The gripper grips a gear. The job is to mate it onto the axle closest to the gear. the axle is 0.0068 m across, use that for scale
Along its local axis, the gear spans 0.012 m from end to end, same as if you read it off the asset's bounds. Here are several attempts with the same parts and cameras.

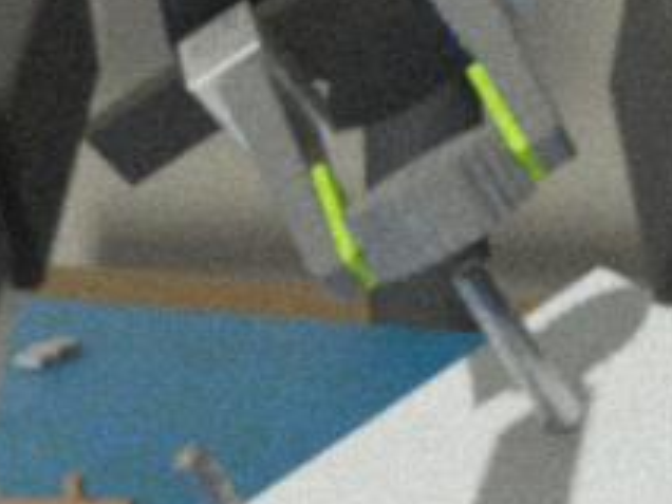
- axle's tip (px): (466, 265)
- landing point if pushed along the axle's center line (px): (475, 263)

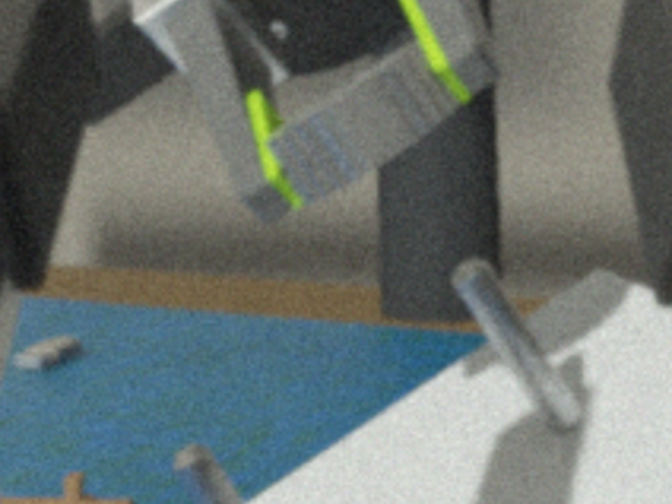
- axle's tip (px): (466, 265)
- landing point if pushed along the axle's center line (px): (458, 272)
